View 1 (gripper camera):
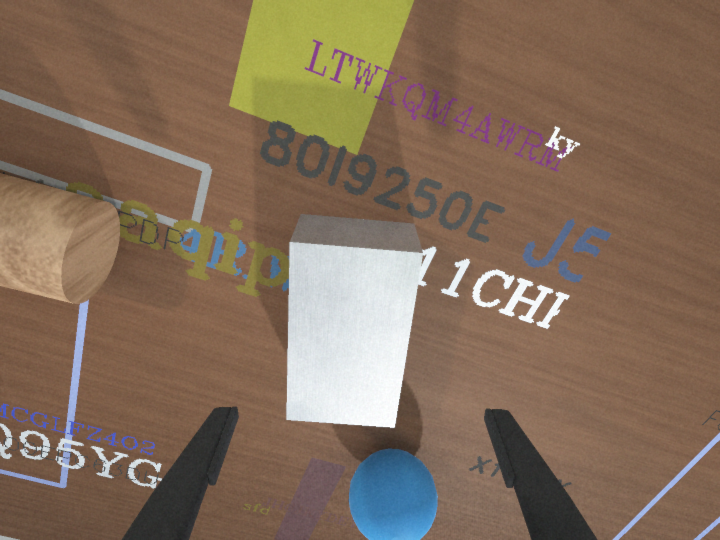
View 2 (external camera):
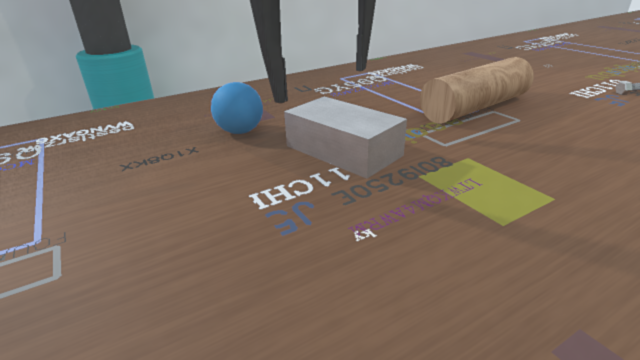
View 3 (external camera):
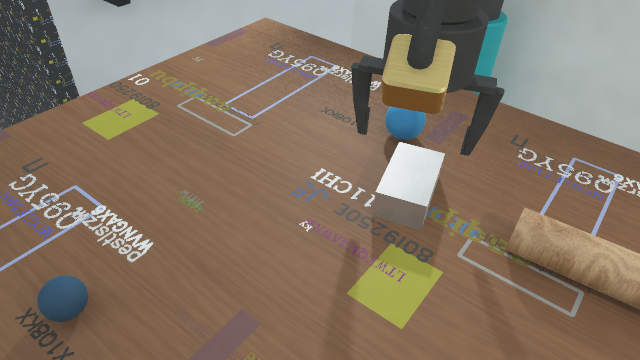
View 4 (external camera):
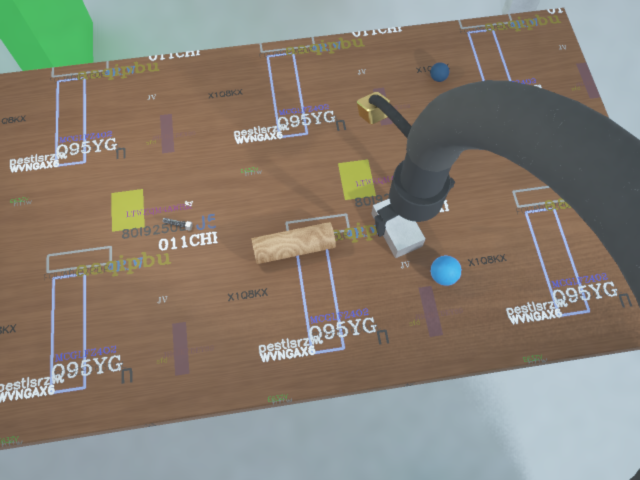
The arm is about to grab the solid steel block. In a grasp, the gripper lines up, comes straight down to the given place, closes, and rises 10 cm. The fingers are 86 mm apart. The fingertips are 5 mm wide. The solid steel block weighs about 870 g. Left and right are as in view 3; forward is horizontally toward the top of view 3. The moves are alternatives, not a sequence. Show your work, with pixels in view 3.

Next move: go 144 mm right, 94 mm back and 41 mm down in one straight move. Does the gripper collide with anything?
Path of the gripper's tip: (412, 143) to (593, 256)
Height above the table: 52 mm to 11 mm
After 154 mm, a finger hits the wooden rod at (521, 215).
Answer: Yes

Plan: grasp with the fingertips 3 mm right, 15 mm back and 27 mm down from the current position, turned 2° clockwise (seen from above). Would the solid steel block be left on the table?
Open fingertips: (368, 165) and (460, 187)
Their height above the table: 26 mm
Way in: clear.
The fingers overlap it by 4 mm from their tips.
Width at the pads: 46 mm
Once gripped, the pads press on it head-on.
Weight: about 870 g
Center of mass: (409, 183), 1 mm horizontally from the middle of where it's gripped
The pads can hold that.
Answer: No

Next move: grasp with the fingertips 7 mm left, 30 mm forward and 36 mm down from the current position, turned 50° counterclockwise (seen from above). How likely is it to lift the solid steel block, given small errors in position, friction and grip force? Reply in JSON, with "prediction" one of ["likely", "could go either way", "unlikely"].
Open fingertips: (361, 168) and (426, 141)
Their height above the table: 16 mm
Way in: clear.
The fingers overlap it by 14 mm from their tips.
They meet a corner or a slope.
That's too steep for friction to hold.
Answer: {"prediction": "unlikely"}

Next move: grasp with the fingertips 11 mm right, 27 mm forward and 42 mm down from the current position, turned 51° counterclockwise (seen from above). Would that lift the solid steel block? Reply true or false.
Open fingertips: (380, 175) and (443, 147)
Their height above the table: 11 mm
Way in: clear.
The fingers overlap it by 19 mm from their tips.
They meet a corner or a slope.
That's too steep for friction to hold.
Answer: false

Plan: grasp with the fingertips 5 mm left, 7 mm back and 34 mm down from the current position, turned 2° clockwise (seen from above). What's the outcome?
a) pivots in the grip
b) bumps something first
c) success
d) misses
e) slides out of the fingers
Open fingertips: (359, 165) and (448, 187)
Their height above the table: 19 mm
Way in: clear.
The fingers overlap it by 11 mm from their tips.
Width at the pads: 45 mm
Once gripped, the pads press on it head-on.
Weight: about 870 g
Center of mass: (409, 183), 5 mm horizontally from the middle of where it's gripped
The pads can hold that.
Answer: c

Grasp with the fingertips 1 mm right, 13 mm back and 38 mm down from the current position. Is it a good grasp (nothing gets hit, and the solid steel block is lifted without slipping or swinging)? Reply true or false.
Open fingertips: (364, 174) and (454, 194)
Their height above the table: 14 mm
Way in: clear.
The fingers overlap it by 16 mm from their tips.
Width at the pads: 46 mm
Once gripped, the pads press on it about 5° from head-on.
Weight: about 870 g
Center of mass: (409, 183), 0 mm horizontally from the middle of where it's gripped
The pads can hold that.
Answer: true
